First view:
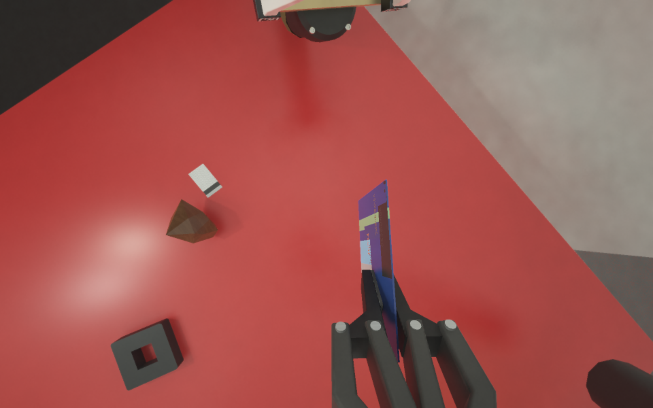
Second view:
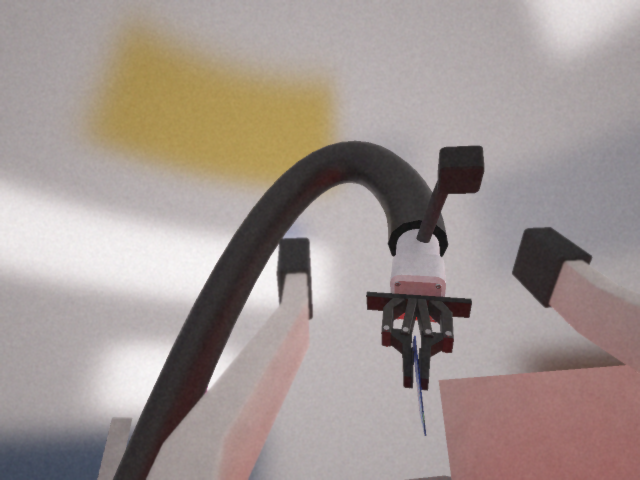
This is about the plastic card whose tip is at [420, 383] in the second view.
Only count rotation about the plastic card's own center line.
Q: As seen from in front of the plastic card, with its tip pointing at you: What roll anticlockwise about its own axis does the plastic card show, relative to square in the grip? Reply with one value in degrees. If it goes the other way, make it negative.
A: 8

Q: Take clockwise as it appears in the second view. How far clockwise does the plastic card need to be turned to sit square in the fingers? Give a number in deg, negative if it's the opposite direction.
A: 8

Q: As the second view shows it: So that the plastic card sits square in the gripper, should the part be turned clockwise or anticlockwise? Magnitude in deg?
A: clockwise, 8 deg
